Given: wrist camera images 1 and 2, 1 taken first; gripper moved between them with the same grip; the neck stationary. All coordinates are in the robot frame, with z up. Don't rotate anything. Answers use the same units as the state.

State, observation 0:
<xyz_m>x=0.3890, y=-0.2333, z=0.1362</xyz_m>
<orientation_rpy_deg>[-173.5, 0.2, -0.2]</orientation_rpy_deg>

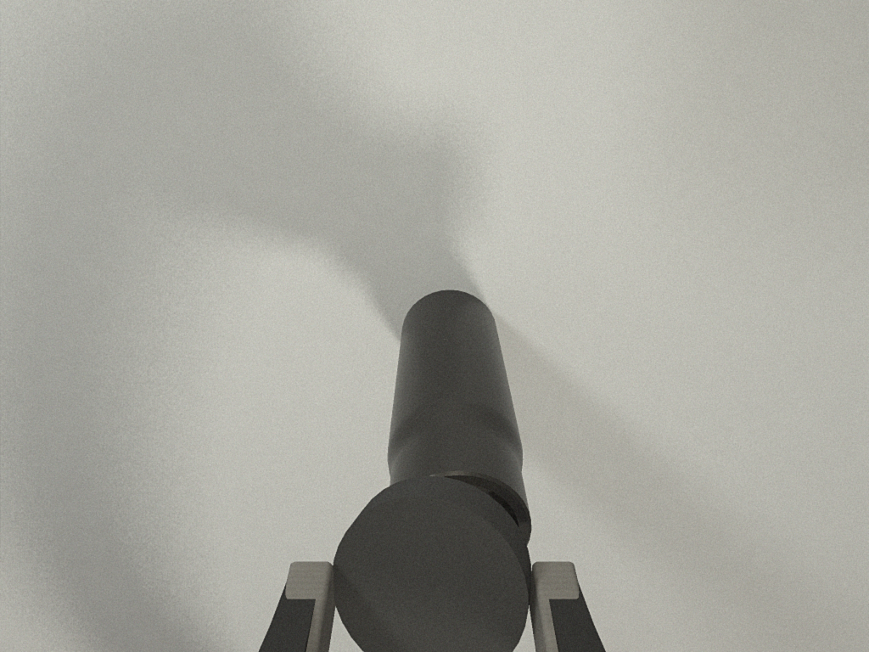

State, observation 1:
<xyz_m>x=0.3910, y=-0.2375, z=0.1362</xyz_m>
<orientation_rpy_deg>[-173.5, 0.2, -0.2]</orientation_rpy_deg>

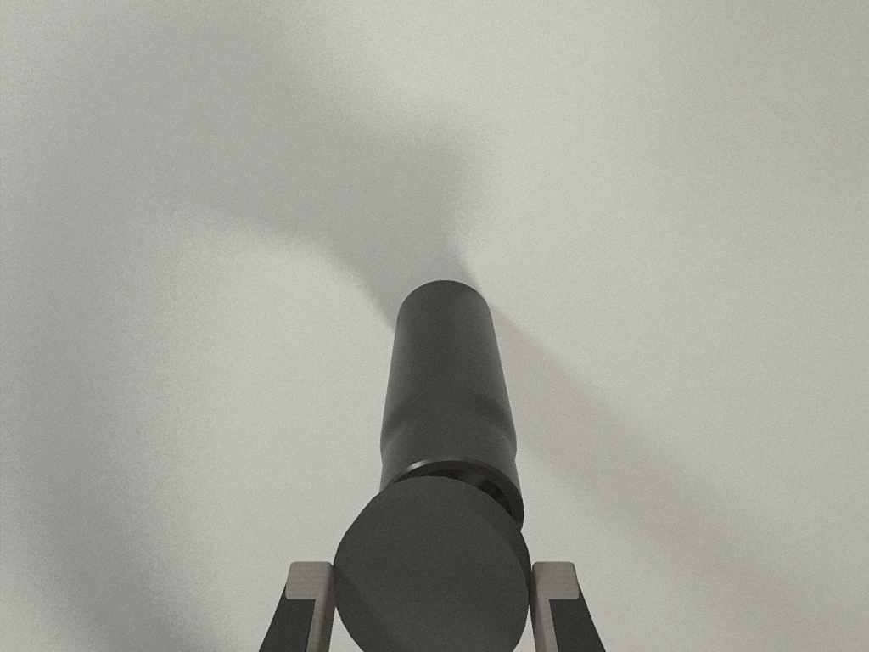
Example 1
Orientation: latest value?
[-173.5, 0.2, -0.2]
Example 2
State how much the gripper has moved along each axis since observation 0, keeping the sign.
x=0.0020, y=-0.0042, z=0.0000
